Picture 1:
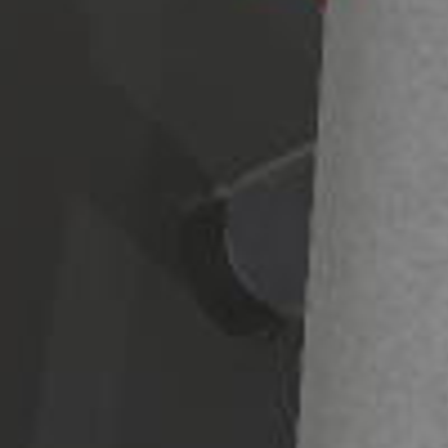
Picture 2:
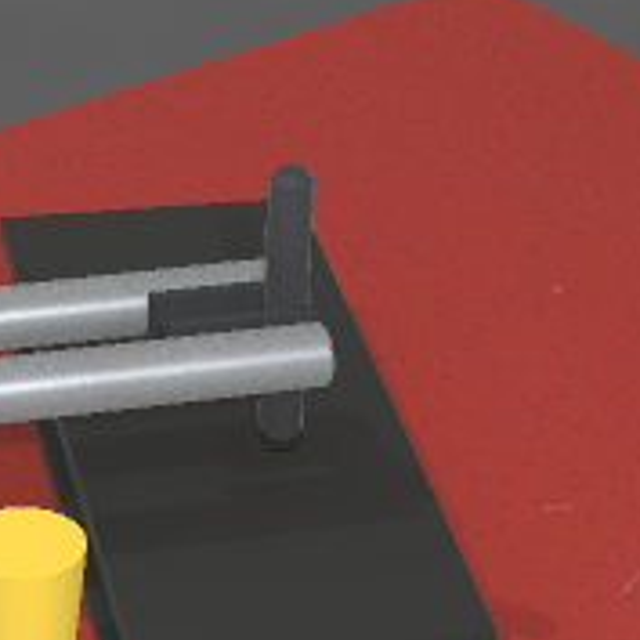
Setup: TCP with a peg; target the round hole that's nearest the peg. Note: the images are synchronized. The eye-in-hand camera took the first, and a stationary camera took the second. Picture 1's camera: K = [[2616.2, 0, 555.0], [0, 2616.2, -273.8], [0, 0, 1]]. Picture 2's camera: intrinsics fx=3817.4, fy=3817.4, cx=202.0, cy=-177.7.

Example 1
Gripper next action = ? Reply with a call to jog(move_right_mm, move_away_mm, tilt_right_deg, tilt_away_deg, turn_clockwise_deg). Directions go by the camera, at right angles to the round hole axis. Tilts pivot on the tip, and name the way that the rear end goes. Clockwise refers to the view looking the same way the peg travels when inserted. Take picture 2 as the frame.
jog(0.1, 0.0, 0, 0, 0)
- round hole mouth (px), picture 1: (236, 263)
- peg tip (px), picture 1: (257, 254)
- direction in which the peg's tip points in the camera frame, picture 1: [-0.80, 0.45, 0.41]
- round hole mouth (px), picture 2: (280, 439)
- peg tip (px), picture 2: (280, 431)
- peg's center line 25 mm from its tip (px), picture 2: (285, 309)
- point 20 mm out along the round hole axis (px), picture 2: (284, 341)
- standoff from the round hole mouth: 1.5 mm
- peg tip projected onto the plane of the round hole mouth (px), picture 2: (280, 439)
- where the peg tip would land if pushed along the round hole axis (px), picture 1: (236, 264)
